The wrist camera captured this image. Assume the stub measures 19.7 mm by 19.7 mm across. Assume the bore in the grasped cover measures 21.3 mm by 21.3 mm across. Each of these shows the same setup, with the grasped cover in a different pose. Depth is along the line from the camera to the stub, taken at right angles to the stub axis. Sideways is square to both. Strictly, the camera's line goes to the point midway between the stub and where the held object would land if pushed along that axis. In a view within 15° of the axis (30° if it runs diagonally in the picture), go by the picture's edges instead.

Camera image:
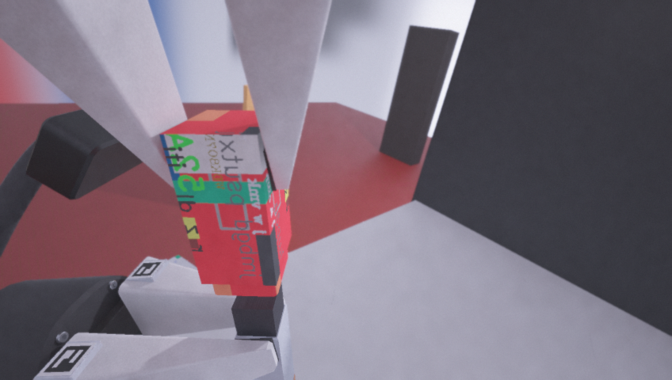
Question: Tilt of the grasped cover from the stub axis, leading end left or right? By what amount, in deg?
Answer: 0°

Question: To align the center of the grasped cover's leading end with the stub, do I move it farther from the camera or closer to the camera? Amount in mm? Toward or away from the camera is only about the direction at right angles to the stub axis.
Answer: 0.0 mm

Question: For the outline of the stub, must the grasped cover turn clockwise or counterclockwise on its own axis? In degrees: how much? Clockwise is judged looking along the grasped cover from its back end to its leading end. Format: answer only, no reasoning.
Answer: 0°

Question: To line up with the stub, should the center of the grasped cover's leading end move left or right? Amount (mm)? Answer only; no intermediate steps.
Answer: 0.0 mm

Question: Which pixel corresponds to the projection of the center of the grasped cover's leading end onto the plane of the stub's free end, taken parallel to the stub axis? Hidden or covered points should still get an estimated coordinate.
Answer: (257, 293)

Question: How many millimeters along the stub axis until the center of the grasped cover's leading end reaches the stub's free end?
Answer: 12.7 mm

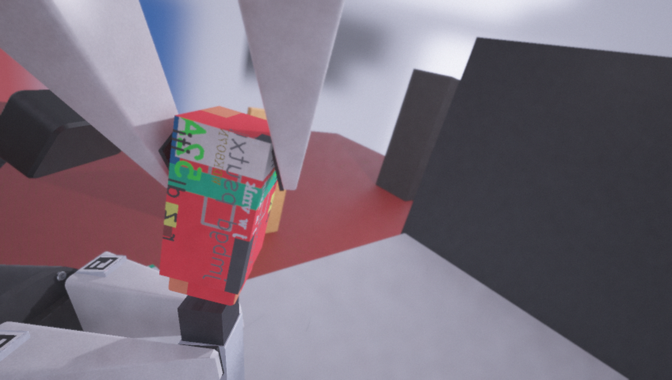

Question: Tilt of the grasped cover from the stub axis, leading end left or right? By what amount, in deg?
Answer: 10° left

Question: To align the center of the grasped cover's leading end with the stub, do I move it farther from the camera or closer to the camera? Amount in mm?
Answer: 0.4 mm closer

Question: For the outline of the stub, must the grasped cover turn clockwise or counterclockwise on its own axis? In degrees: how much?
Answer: 2° clockwise

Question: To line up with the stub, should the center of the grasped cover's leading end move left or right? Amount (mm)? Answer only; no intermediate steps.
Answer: 2.4 mm left

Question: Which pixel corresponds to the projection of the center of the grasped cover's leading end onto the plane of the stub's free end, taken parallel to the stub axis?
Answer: (215, 293)

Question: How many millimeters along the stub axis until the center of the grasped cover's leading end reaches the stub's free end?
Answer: 9.5 mm
